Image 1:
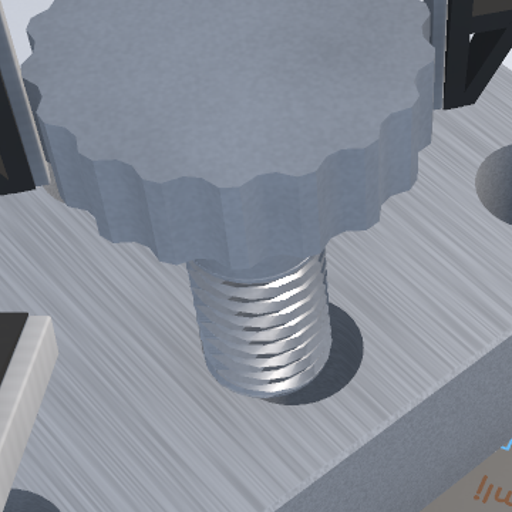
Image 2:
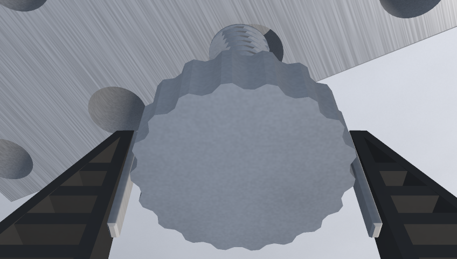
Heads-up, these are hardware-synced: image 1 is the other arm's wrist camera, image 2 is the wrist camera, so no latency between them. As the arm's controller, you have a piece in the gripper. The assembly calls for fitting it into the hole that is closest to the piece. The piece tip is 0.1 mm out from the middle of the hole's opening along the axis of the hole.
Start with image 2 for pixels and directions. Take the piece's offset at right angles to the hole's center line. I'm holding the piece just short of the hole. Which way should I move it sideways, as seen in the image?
Right.
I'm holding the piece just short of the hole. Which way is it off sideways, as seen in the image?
Left.
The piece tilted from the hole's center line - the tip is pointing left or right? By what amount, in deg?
0°
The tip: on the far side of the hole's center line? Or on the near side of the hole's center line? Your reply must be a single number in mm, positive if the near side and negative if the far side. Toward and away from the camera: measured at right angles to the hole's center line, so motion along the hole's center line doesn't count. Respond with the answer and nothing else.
1.5
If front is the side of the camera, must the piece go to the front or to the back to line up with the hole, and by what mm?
To the back, 1.5 mm.
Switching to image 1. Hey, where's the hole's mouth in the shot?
(295, 348)
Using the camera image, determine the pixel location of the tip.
(267, 348)
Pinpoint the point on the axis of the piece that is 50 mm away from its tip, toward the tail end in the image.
(238, 105)
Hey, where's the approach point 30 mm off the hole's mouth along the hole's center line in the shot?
(283, 216)
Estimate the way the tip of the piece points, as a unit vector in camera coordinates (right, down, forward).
[-0.02, 0.62, 0.78]
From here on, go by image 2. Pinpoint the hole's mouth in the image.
(251, 54)
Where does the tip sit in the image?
(239, 51)
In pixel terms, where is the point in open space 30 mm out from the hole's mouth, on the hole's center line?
(255, 105)
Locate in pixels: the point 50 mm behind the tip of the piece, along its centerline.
(242, 148)
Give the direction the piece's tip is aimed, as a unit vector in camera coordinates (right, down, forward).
[0.00, -0.60, 0.80]
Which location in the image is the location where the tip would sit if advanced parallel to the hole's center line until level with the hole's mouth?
(239, 50)
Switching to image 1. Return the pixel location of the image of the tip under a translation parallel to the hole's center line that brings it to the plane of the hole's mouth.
(267, 348)
